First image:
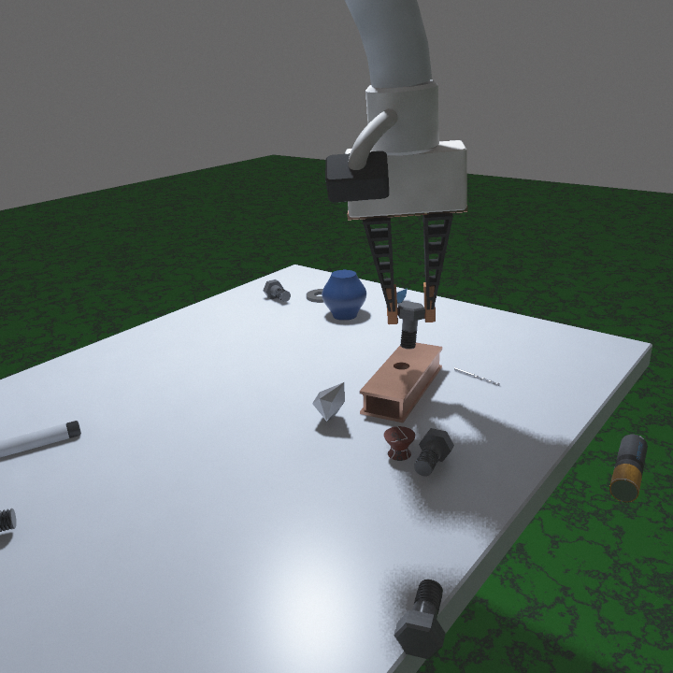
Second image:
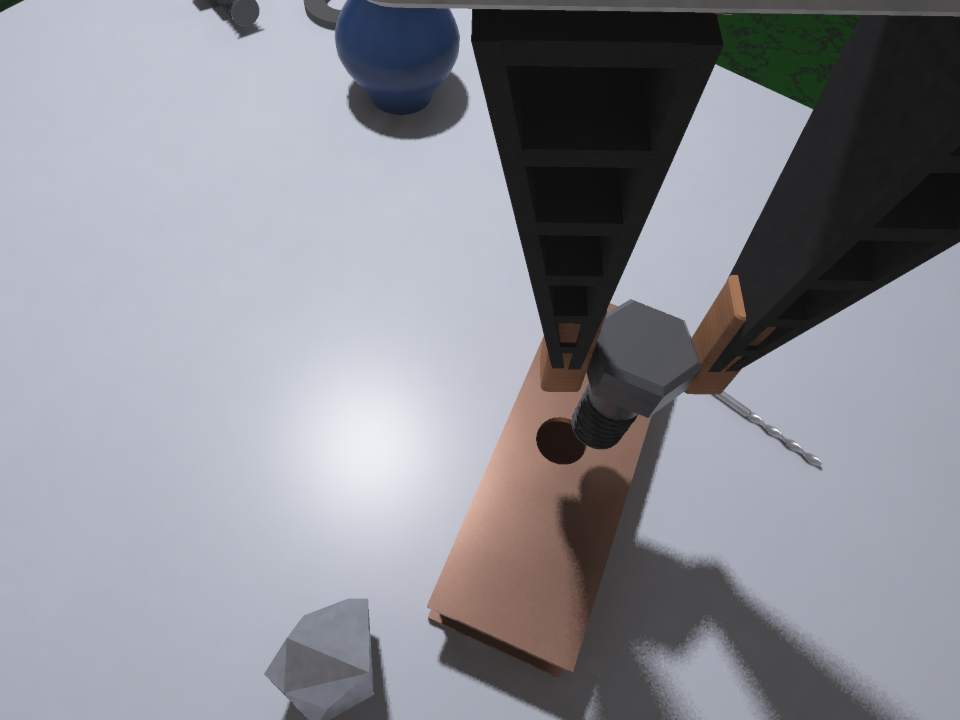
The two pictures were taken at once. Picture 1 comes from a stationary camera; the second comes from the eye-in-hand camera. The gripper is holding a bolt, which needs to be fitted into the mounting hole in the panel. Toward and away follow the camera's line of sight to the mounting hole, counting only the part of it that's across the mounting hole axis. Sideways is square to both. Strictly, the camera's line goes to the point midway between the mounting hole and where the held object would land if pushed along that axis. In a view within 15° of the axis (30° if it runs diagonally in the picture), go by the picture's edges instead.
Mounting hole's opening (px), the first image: (401, 365)
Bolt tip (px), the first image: (407, 346)
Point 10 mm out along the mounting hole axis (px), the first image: (401, 357)
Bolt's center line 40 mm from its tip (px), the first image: (411, 308)
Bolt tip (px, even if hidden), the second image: (596, 426)
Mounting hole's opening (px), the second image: (561, 440)
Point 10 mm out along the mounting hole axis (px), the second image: (566, 428)
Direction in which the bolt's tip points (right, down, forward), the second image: [-0.14, 0.55, 0.82]
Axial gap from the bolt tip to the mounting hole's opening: 0.025 m
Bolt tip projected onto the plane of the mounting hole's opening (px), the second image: (580, 456)
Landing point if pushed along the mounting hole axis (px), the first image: (407, 368)

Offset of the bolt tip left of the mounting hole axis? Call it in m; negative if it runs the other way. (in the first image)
-0.006

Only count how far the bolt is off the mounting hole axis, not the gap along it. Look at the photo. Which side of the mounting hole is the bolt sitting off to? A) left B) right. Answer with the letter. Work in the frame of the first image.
B

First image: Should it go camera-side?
No.

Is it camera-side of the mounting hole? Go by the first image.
Yes.

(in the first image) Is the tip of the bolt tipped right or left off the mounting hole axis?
Left

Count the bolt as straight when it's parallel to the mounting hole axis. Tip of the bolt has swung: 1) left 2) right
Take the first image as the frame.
1

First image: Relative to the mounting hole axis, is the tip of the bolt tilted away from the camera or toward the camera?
Toward

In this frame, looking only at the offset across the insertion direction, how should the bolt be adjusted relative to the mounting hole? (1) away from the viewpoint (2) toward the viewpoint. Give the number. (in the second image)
1

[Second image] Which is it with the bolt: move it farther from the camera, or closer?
Move it farther from the camera, 2 mm.

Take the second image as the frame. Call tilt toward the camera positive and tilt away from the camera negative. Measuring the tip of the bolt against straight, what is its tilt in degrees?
+5.7°
